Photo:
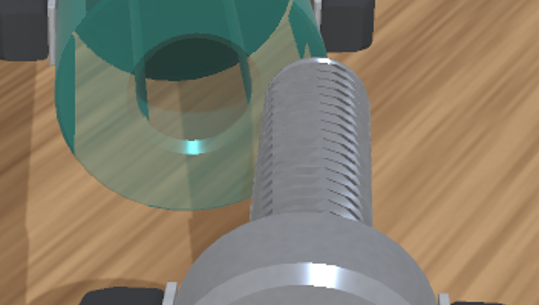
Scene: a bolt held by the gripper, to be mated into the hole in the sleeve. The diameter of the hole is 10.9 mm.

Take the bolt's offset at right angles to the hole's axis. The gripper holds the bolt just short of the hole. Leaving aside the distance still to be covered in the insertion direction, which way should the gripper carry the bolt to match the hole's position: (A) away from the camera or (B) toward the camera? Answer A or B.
B
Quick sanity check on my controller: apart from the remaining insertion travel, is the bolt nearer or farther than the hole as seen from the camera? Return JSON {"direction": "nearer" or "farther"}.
{"direction": "farther"}
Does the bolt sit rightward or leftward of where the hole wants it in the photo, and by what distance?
Rightward, 10.8 mm
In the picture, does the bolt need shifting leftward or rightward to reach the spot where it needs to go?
It needs shifting leftward.
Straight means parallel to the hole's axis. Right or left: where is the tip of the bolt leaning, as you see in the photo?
right
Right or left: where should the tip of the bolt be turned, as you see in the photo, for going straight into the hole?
left
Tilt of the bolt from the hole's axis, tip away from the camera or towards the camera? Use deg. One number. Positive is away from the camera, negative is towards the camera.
3.7
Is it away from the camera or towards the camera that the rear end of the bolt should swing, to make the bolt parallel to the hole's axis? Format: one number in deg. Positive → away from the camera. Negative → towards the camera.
3.7
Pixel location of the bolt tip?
(316, 102)
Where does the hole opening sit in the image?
(195, 94)
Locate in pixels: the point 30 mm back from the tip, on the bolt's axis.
(308, 286)
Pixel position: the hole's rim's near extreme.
(182, 43)
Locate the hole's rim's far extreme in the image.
(206, 143)
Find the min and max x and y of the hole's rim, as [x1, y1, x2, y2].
[136, 42, 252, 145]
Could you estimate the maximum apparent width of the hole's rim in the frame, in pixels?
117 px
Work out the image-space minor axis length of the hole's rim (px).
102 px
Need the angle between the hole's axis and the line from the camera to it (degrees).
28.6°
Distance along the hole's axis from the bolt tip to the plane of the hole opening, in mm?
2.9 mm
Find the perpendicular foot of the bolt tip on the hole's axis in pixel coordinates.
(197, 109)
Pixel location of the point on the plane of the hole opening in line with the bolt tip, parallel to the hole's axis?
(312, 87)
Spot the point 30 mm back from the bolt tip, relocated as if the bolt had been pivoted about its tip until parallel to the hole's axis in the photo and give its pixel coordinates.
(373, 295)
